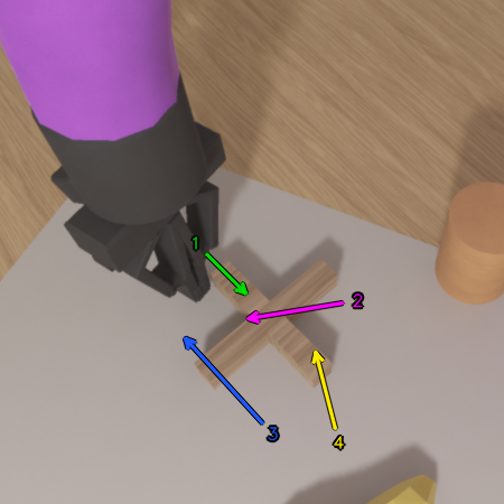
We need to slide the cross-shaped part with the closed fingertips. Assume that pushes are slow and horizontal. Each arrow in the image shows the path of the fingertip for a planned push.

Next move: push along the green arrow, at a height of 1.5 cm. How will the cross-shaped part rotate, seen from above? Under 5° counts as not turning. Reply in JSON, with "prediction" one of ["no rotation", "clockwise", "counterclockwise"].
{"prediction": "no rotation"}
